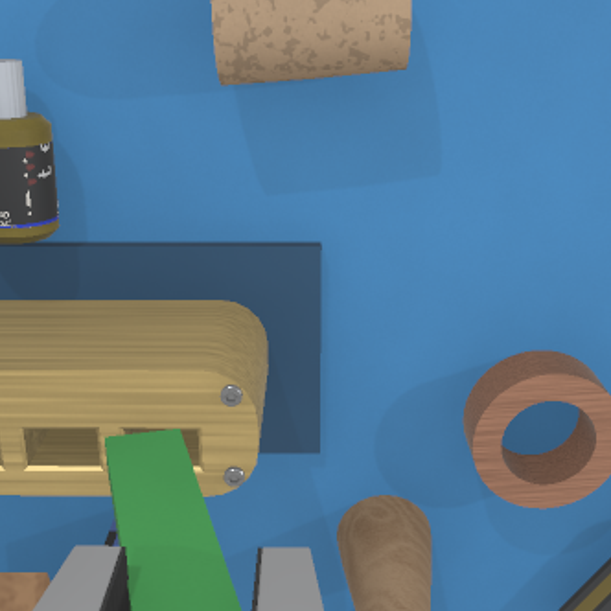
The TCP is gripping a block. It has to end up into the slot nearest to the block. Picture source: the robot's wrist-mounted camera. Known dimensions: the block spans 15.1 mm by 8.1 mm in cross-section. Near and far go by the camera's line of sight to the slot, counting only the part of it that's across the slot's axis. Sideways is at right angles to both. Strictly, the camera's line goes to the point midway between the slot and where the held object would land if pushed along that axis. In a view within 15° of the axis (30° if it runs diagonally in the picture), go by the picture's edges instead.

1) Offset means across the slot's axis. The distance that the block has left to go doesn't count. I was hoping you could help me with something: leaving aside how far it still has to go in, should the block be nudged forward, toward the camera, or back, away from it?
back
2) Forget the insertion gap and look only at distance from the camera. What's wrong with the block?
Too close to the camera.
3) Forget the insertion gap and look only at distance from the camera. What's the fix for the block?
Move it away from the camera.
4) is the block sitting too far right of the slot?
no
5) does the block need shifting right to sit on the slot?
yes
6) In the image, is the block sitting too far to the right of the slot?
No
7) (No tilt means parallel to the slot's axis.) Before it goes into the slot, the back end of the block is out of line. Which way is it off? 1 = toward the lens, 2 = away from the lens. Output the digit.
1
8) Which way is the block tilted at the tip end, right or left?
Left
